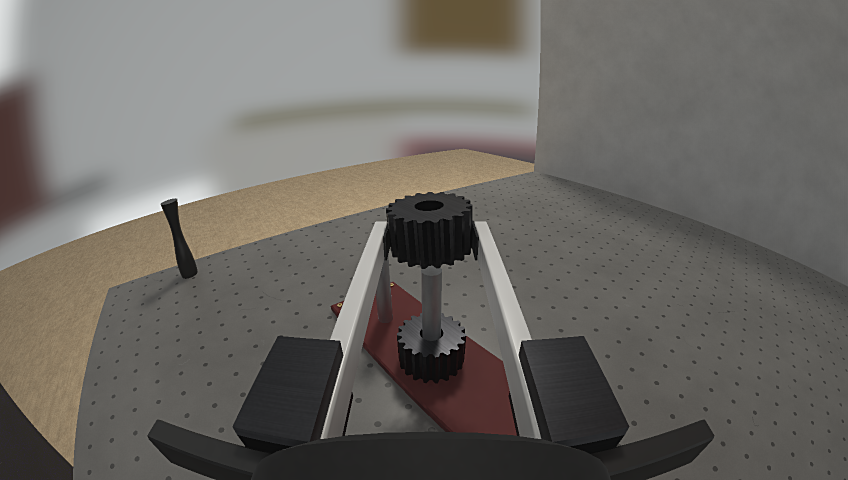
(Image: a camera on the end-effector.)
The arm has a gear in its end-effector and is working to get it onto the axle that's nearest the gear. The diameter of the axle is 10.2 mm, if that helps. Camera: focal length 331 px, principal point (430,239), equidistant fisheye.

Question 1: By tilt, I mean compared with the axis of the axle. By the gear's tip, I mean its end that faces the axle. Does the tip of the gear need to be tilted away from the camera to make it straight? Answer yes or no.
no
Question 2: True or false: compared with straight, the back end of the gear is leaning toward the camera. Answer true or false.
true
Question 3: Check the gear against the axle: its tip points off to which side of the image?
Right
